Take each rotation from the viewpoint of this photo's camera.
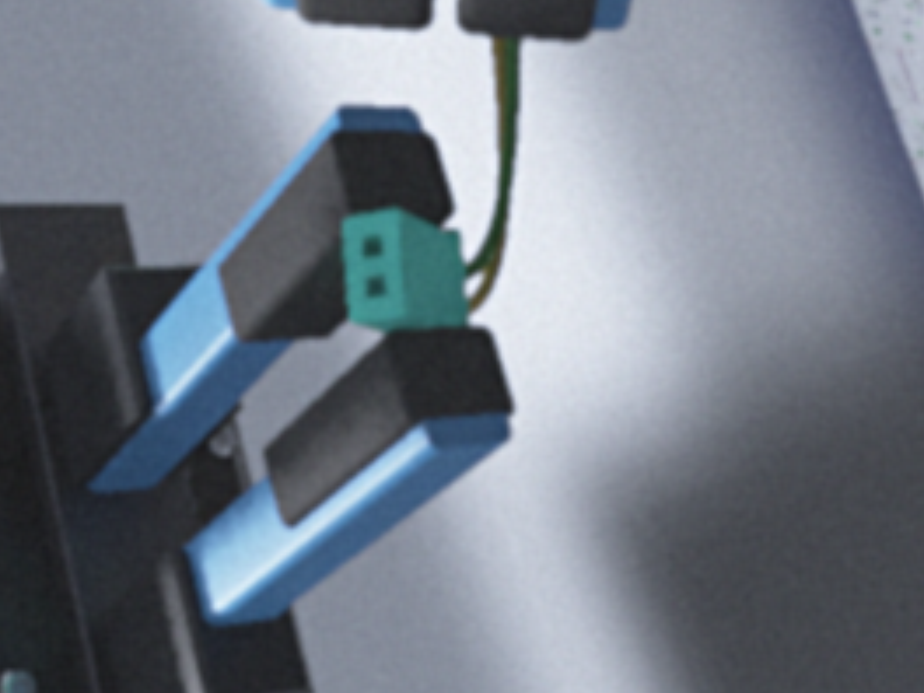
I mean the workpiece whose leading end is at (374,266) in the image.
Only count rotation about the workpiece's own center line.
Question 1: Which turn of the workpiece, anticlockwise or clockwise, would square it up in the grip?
anticlockwise
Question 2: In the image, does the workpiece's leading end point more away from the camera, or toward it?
toward
